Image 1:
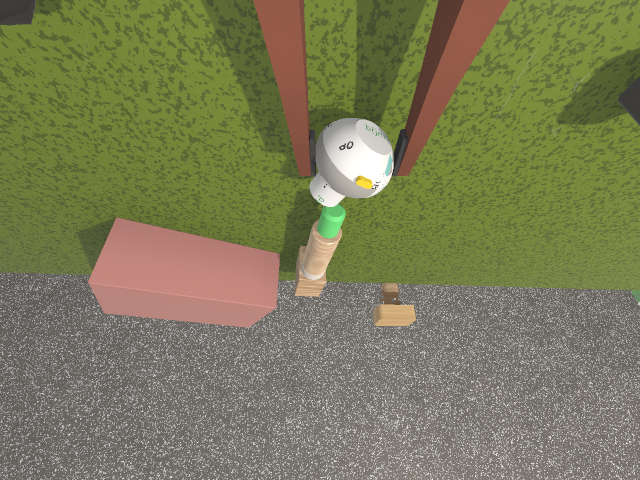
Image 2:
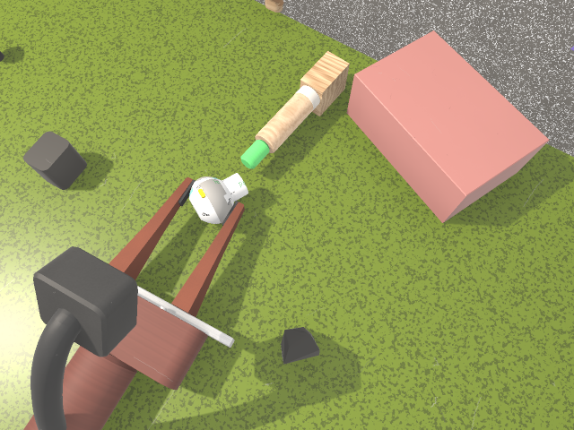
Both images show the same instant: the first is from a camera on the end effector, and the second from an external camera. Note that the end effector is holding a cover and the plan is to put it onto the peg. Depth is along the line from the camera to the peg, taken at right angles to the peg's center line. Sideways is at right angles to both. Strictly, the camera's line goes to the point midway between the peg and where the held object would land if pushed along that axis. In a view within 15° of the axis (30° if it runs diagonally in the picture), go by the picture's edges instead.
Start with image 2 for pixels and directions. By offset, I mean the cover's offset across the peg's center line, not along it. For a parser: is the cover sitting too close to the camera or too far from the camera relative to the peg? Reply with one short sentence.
It is too close to the camera.
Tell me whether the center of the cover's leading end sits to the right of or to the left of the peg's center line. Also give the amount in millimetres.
right, 8.2 mm
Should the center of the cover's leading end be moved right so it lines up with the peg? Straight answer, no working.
no
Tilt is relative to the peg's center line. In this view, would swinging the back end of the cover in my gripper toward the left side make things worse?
Yes
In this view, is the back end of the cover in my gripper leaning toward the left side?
Yes
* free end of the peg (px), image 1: [334, 210]
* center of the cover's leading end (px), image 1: [324, 192]
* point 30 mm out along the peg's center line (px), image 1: [348, 174]
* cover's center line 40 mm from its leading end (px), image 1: [371, 139]
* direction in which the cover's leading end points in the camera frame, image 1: [-0.49, 0.44, 0.75]
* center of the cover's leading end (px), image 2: [242, 183]
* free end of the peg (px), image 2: [246, 164]
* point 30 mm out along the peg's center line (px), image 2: [221, 190]
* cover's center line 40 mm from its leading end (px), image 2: [197, 208]
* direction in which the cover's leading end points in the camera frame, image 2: [0.84, -0.49, 0.21]
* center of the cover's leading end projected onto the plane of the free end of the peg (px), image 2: [254, 170]
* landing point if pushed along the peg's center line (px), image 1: [319, 208]
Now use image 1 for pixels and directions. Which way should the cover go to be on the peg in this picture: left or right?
right
